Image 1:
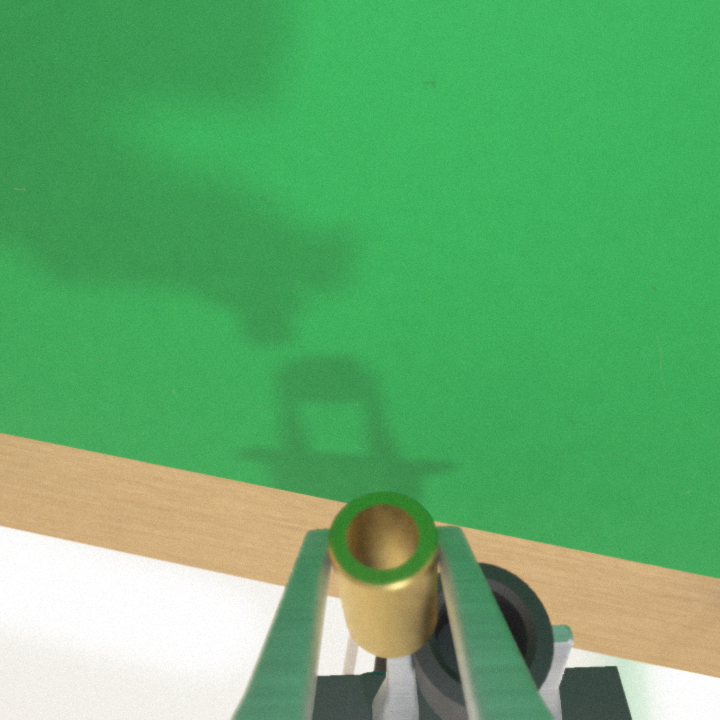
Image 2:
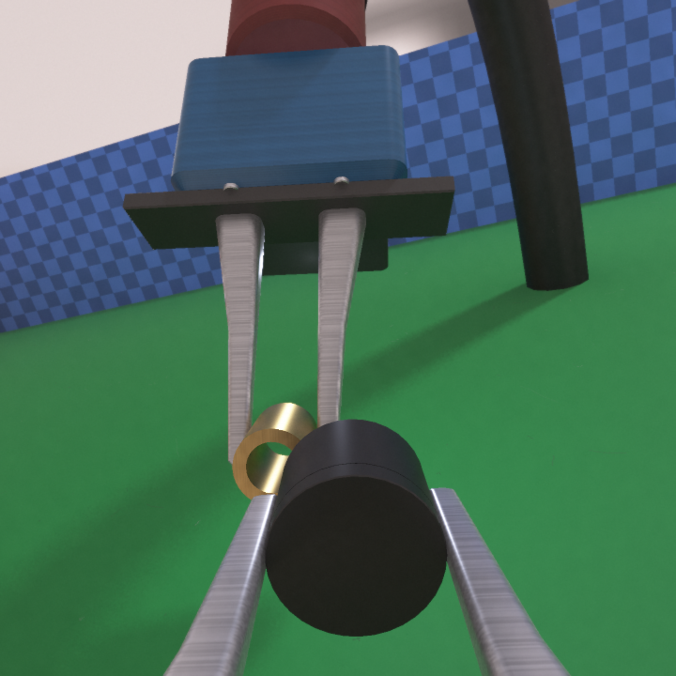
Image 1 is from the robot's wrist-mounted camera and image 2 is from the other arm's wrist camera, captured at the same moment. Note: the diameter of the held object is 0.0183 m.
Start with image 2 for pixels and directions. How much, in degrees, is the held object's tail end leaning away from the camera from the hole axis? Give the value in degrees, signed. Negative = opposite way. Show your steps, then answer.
Leading end at x=272, y=467
20 mm back along its center line: x=283, y=441
If it were straight, that would be at x=281, y=433
The difference has a component of 7.6 px away from the camera
At about 3.51 px/mm, that's 7.6 / 3.51 = 2.2 mm
Its tail end leans asin(2.2 / 20) = 6° that way, so its leading end points towards the camera
Answer: 6
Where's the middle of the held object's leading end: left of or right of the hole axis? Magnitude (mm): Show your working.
Leading end at x=272, y=467, hole at x=352, y=486
Gap along the axis ≈ 12.2 mm
Pushed straight in, it lands at x=264, y=494
Its miss has a component of 86.6 px left
Scale that way ≈ 4.86 px/mm
Offset = 86.6 / 4.86 = 17.8 mm
Answer: Left, 17.8 mm
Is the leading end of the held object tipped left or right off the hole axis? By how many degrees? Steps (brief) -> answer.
Leading end at x=272, y=467
20 mm back along its center line: x=283, y=441
If it were straight, that would be at x=281, y=433
The difference has a component of 2.1 px right
At about 3.76 px/mm, that's 2.1 / 3.76 = 0.6 mm
Its tail end leans asin(0.6 / 20) = 2° that way, so its leading end points left
Answer: Left, 2°
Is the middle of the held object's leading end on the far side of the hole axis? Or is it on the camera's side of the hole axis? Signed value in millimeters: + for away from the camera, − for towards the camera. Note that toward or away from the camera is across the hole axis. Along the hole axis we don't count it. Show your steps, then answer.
Image 2: leading end at x=272, y=467, hole at x=352, y=486
Image 1: leading end at x=390, y=609, hole at x=481, y=630
Let g be the gap along the axis, d the offset away from image 2's camera, and s the offset to the right in image 2
s ≈ -17.8 mm
In image 2 it looks 4.8 mm out along the axis: 0.47 g - 0.87 d - 0.15 s = 4.8
In image 1 it looks -1.3 mm out along the axis: 0.3 g + 0.83 d + 0.47 s = -1.3
Solving: g = 12.2 mm, d = 4.1 mm
Answer: 4.1
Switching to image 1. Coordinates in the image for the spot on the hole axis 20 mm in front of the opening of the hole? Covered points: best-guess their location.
x=487, y=596
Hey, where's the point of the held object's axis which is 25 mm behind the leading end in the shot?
x=382, y=540
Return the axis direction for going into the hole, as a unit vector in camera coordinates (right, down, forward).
[0.10, 0.67, 0.73]
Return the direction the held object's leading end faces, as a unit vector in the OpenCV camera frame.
[0.09, 0.75, 0.65]
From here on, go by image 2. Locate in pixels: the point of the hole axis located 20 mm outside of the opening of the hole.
x=351, y=446
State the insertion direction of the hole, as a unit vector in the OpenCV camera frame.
[-0.01, 0.21, -0.98]
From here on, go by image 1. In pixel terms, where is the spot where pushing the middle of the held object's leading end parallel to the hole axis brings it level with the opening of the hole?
x=393, y=629
